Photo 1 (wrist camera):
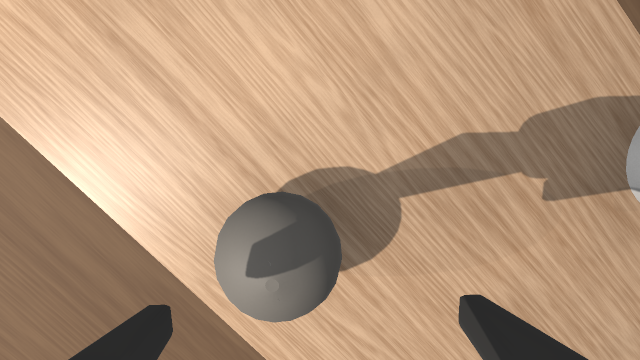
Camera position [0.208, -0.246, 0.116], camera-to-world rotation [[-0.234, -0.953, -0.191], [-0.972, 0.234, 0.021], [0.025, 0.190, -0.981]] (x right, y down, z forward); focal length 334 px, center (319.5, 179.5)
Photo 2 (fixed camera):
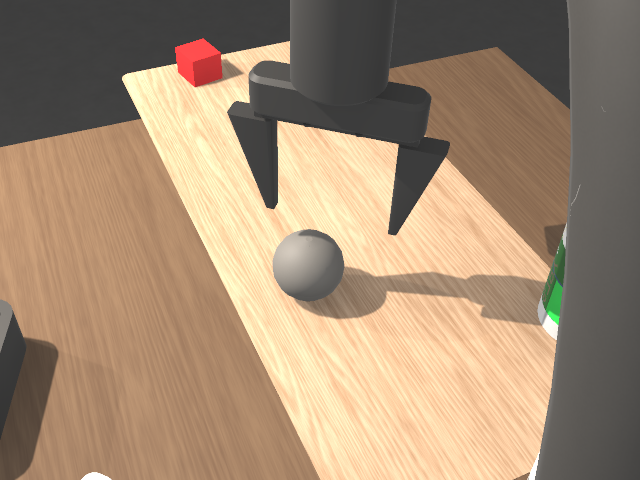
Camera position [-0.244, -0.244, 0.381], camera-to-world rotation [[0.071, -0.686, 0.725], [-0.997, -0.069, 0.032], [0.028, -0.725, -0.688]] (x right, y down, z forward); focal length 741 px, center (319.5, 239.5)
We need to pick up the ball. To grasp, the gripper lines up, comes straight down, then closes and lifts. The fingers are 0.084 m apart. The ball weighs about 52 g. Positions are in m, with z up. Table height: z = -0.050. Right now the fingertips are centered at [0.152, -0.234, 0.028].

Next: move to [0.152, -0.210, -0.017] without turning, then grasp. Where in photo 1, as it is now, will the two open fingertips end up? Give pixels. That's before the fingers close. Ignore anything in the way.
[160, 267] and [358, 261]

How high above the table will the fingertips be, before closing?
0.033 m

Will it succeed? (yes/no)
yes

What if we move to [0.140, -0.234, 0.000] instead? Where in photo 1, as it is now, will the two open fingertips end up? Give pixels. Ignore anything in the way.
[211, 302] and [432, 295]

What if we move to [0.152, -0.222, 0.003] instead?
[168, 285] and [397, 278]
